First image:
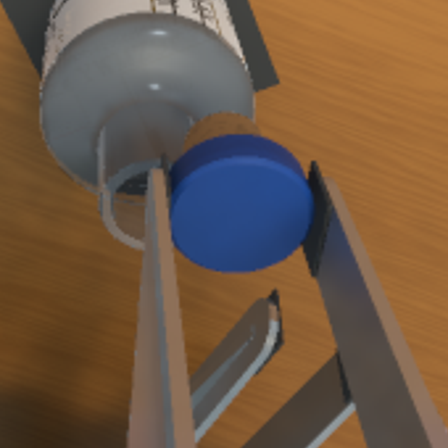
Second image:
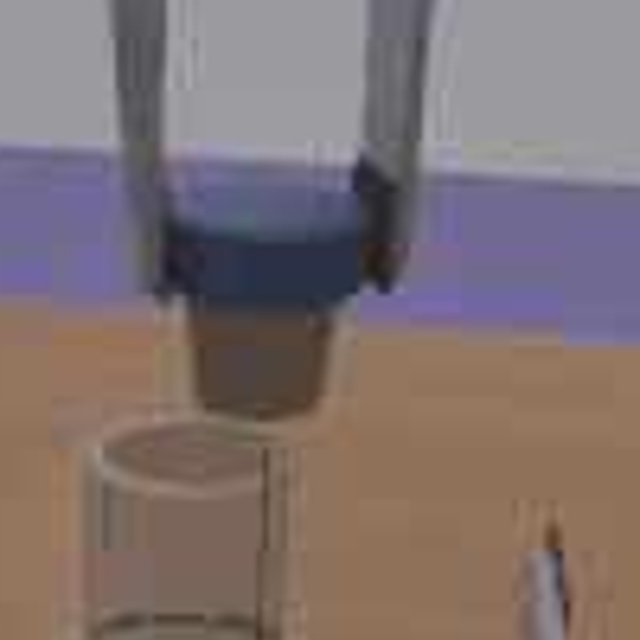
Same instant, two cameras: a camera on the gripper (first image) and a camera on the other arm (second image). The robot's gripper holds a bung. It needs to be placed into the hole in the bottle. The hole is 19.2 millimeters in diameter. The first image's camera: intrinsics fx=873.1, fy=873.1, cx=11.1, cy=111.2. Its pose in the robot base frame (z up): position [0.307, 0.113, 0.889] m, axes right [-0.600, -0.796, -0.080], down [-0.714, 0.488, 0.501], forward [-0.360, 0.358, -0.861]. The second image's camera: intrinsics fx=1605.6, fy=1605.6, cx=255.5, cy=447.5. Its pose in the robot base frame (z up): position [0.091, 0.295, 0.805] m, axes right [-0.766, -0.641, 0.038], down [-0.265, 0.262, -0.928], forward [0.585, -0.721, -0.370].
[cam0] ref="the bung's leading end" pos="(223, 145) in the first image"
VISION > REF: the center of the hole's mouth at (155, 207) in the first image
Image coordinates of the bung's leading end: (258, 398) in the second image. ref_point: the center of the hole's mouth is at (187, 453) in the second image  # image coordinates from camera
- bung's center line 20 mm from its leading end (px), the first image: (236, 204)
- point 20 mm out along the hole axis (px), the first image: (162, 268)
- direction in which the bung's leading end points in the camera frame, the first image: [0.09, -0.51, 0.86]
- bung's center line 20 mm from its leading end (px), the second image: (263, 245)
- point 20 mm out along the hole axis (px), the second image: (191, 287)
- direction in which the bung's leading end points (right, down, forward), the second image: [-0.03, 0.92, 0.38]
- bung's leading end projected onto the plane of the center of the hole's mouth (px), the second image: (258, 400)
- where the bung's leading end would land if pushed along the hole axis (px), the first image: (223, 145)

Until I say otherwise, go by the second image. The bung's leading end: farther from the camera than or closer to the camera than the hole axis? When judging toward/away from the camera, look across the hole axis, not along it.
farther

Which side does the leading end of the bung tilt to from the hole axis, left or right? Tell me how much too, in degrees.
0°

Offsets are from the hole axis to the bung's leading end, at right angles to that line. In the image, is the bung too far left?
No

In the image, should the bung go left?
Yes

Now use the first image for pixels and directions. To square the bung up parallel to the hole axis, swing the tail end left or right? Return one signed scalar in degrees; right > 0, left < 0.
1
